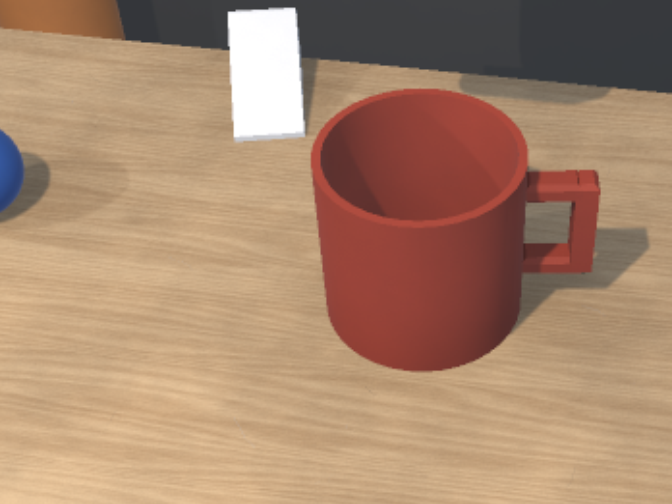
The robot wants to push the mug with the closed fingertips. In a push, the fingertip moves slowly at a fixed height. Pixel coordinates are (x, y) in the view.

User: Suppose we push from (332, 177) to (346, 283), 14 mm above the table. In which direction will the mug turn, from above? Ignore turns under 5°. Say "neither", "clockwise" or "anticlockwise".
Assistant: anticlockwise

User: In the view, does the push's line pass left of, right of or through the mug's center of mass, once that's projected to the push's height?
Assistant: Left of it

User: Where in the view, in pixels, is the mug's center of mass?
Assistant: (437, 242)
